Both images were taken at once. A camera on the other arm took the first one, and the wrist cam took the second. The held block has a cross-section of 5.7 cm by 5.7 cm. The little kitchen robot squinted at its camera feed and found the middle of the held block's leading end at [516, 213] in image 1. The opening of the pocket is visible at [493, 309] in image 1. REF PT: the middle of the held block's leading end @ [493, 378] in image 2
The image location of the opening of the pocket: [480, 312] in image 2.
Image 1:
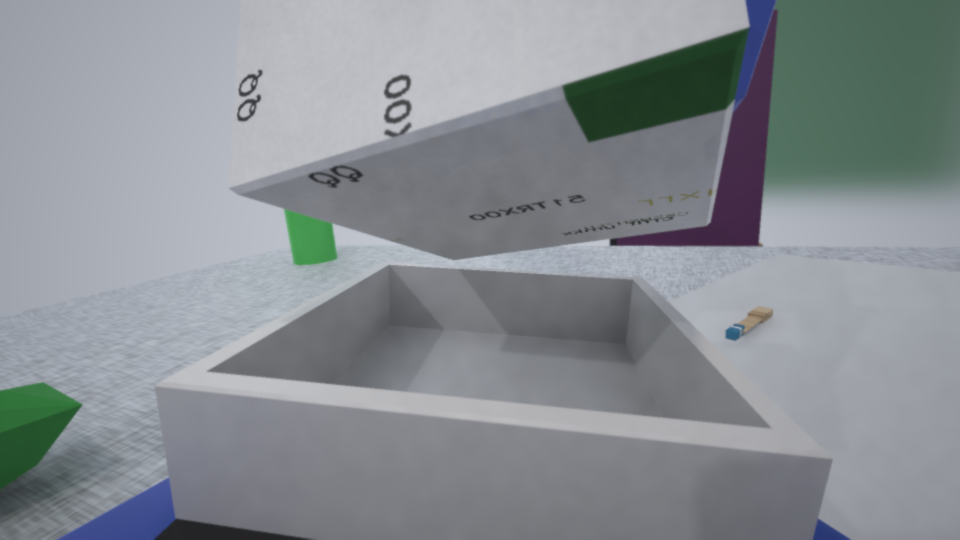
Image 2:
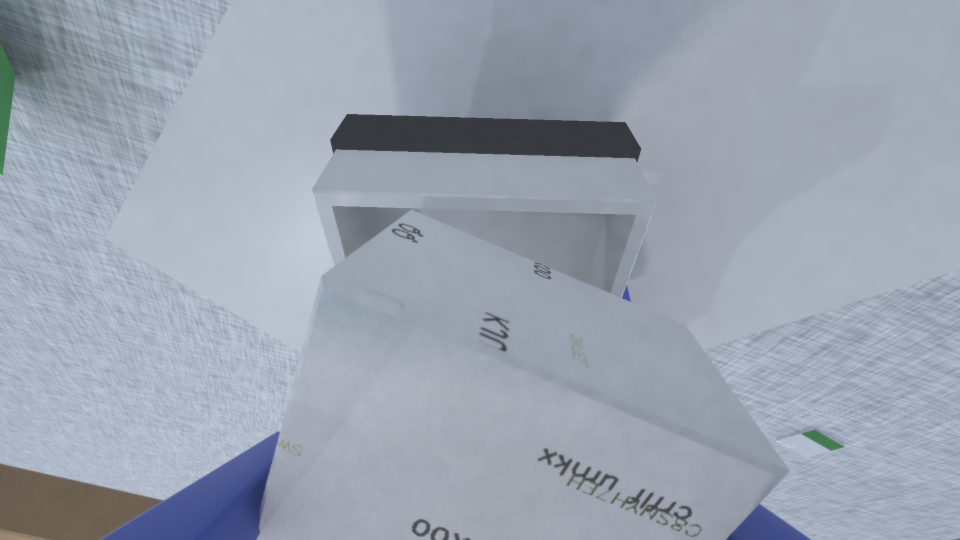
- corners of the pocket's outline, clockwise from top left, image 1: [205, 371], [388, 264], [633, 279], [772, 428]
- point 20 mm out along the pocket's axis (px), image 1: [498, 193]
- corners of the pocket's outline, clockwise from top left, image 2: [331, 205], [636, 214], [579, 383], [376, 377]
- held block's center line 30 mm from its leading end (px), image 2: [473, 495]
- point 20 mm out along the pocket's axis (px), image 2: [478, 383]
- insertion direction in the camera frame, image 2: [0.02, -0.67, 0.74]
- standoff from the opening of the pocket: 17.1 mm
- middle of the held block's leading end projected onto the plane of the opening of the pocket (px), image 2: [493, 318]
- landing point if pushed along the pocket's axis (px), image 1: [511, 315]
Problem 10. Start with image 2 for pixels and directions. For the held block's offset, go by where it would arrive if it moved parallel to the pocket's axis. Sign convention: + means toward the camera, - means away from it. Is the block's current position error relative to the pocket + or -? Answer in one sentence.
The error is -.
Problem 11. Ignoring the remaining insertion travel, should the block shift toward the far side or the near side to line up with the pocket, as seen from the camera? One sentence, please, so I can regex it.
It should shift toward the near side.
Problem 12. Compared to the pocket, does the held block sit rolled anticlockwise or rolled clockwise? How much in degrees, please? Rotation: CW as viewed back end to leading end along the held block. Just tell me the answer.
clockwise, 19 degrees
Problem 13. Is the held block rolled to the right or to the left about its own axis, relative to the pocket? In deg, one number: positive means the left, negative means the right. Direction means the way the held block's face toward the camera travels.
-19
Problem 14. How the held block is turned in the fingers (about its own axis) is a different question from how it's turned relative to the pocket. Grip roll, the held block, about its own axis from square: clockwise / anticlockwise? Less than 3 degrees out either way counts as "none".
clockwise
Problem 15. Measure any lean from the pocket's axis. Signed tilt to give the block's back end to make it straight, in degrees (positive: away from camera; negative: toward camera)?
+22°
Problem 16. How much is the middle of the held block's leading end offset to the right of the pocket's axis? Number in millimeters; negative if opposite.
3.1
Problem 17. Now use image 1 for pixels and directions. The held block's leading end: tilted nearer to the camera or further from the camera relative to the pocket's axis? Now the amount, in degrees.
nearer, 22 degrees
